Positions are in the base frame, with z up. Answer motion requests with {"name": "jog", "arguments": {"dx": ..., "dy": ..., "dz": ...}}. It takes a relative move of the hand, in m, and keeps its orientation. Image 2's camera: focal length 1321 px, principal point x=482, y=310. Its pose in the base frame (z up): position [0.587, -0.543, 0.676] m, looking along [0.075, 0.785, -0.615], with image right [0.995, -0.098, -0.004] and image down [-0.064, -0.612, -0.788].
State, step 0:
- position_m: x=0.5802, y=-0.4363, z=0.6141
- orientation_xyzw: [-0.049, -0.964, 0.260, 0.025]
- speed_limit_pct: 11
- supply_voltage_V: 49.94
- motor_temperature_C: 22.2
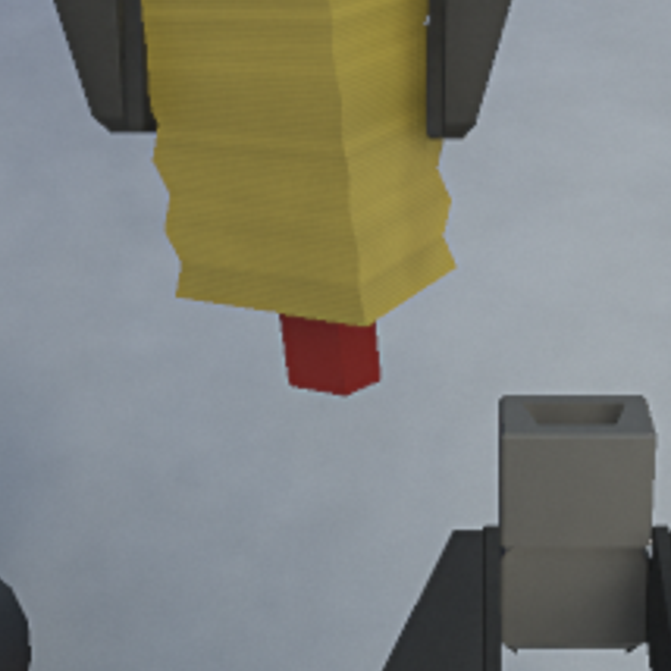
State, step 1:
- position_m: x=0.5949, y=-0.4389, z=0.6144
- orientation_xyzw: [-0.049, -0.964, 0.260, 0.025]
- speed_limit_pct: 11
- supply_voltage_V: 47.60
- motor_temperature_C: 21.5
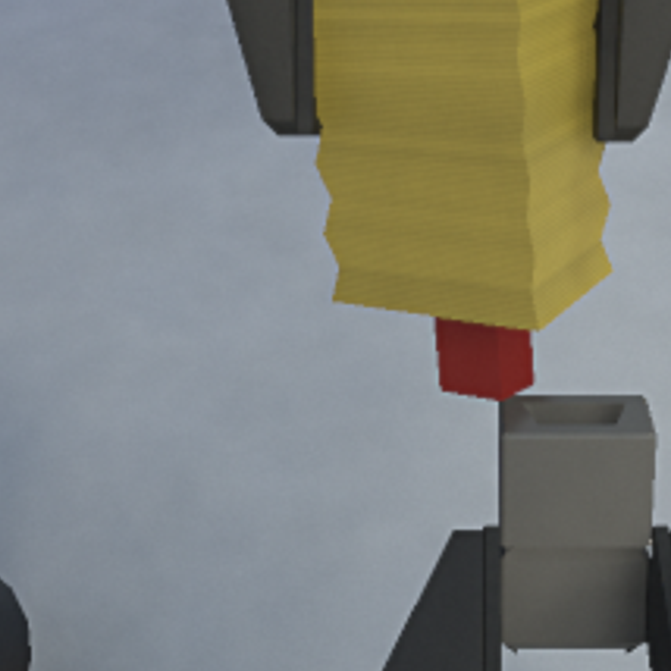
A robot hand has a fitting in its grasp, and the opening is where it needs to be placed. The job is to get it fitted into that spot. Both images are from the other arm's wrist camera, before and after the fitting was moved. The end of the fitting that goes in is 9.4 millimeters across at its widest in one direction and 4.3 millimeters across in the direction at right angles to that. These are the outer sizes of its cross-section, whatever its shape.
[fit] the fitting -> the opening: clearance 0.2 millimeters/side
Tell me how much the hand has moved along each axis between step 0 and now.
x=0.0147, y=-0.0026, z=0.0003
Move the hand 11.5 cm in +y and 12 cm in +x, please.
{"name": "jog", "arguments": {"dx": 0.1200, "dy": 0.1150, "dz": 0.0000}}
